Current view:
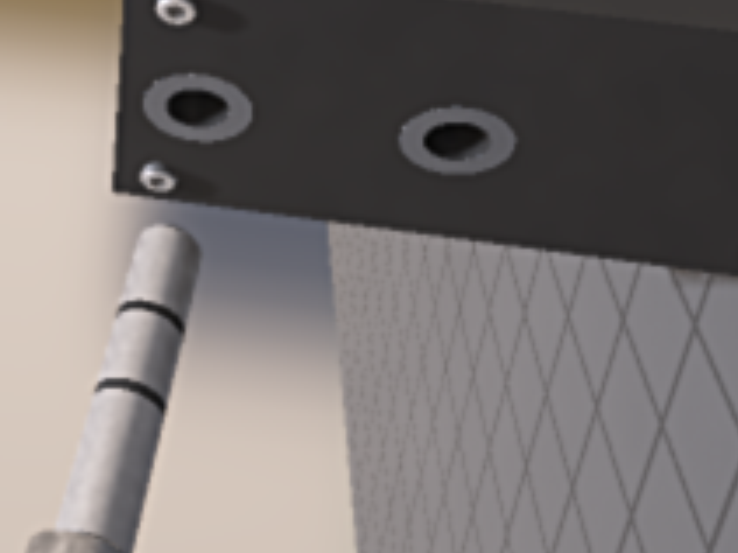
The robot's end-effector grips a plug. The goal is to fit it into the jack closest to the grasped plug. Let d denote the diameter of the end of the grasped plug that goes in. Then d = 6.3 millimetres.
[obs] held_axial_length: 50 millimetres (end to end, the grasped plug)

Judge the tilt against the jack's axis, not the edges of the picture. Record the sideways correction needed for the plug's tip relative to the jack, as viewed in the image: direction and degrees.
Left, 8°
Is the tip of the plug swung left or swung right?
It's swung right.
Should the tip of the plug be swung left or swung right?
It should be swung left.
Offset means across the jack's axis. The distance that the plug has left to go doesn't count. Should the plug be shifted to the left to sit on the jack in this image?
No
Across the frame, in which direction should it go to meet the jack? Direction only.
right
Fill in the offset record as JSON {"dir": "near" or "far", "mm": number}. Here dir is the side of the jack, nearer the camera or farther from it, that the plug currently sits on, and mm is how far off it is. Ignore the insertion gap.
{"dir": "near", "mm": 3}
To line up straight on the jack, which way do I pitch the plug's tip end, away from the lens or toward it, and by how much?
Toward the lens, 6°
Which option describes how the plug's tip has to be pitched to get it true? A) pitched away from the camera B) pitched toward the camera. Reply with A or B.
B
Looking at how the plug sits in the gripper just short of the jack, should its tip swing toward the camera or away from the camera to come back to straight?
Its tip should swing 6° toward the camera.
